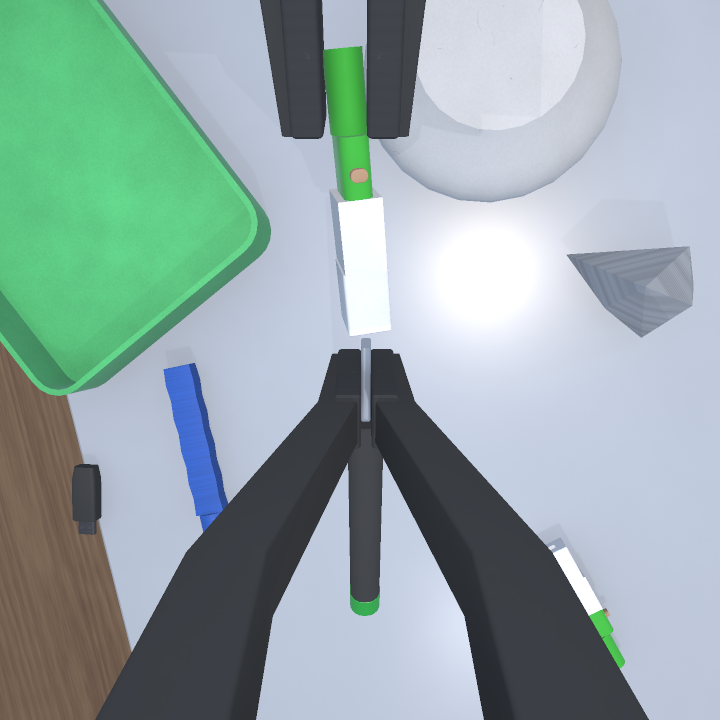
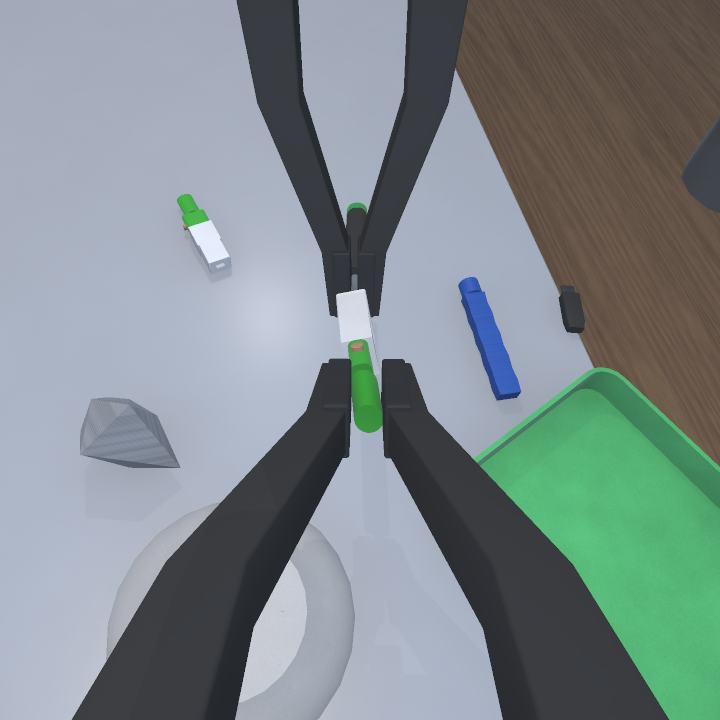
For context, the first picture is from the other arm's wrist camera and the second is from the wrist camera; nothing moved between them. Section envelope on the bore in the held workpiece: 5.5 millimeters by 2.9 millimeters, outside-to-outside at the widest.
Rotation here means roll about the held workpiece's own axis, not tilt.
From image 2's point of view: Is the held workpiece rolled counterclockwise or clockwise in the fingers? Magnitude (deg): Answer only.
Counterclockwise, 10.2°

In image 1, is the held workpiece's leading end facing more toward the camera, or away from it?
Away
